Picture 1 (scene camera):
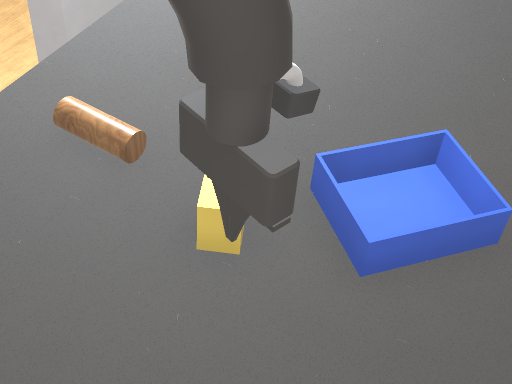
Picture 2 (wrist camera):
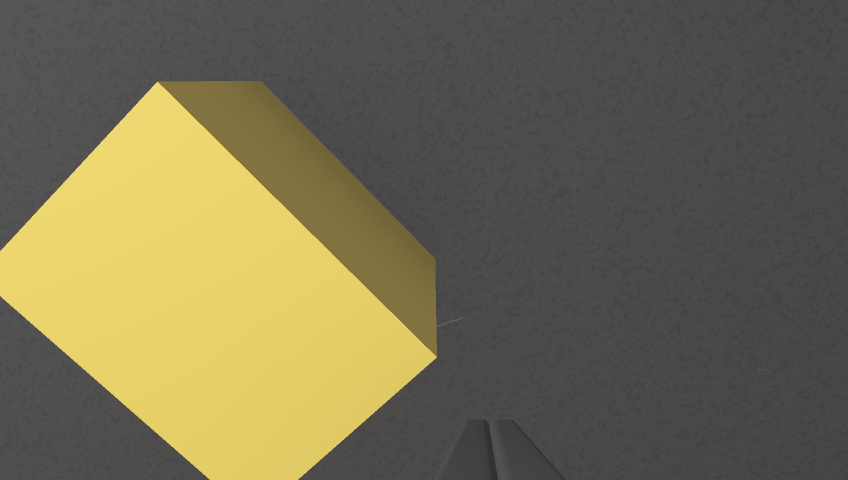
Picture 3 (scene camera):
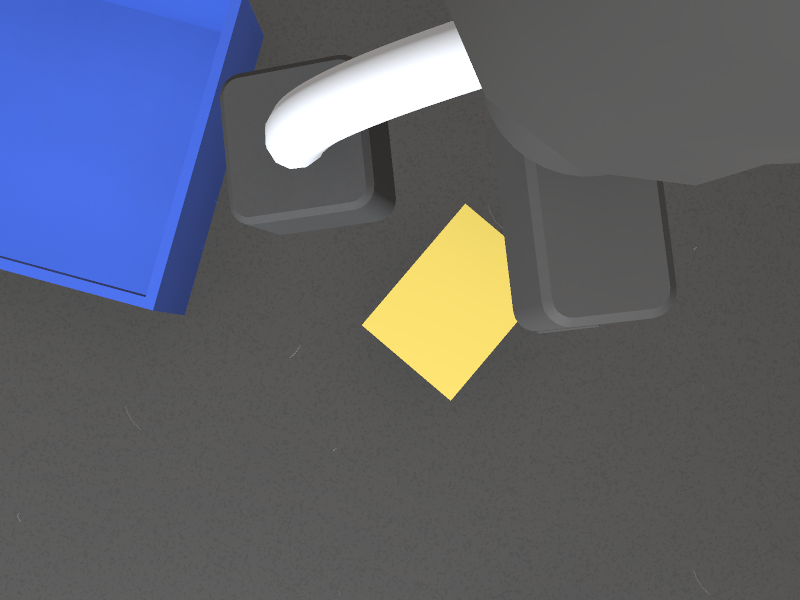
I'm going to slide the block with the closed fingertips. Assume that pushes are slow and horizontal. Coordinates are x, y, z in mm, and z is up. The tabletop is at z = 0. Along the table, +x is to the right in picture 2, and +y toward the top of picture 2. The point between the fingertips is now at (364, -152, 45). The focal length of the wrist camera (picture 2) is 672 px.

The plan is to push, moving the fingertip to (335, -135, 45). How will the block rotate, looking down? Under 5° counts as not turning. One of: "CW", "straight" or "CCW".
straight

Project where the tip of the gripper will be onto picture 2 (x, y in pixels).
(327, 344)

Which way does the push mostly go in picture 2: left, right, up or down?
left

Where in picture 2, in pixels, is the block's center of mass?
(258, 265)

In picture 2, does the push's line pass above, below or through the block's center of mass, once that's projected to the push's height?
Through it
